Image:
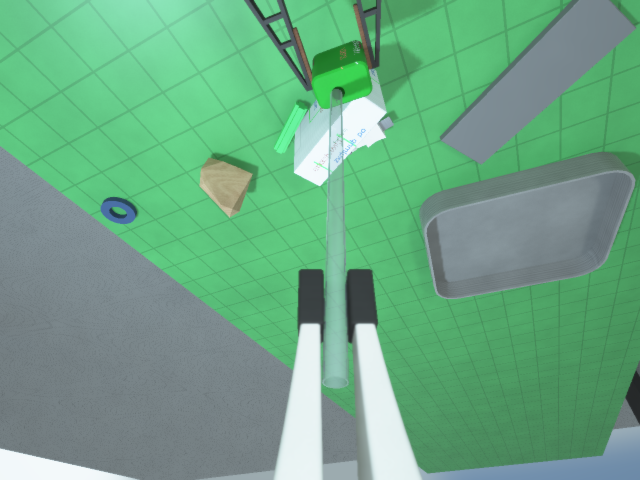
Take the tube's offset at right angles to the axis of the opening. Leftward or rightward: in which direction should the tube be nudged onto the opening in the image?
Rightward

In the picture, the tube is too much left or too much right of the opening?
Too much left

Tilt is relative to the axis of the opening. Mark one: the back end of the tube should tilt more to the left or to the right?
right

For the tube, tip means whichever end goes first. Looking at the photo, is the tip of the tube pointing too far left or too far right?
It's pointing too far right.
